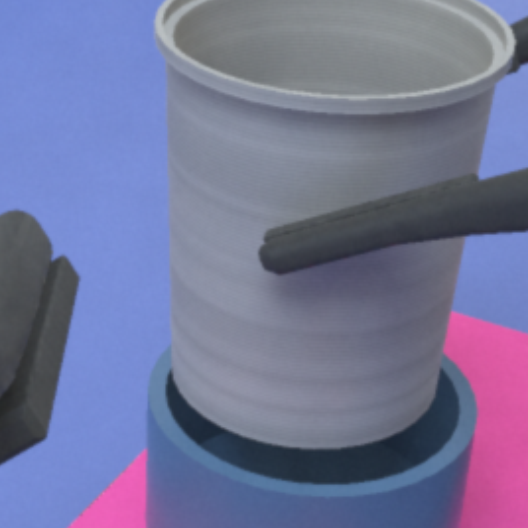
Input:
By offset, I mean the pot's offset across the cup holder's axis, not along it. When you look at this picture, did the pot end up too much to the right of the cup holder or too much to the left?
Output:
left
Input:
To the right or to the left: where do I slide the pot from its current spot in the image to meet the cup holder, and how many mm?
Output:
To the right, 1.6 mm
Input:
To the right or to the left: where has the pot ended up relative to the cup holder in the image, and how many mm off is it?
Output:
To the left, 1.6 mm
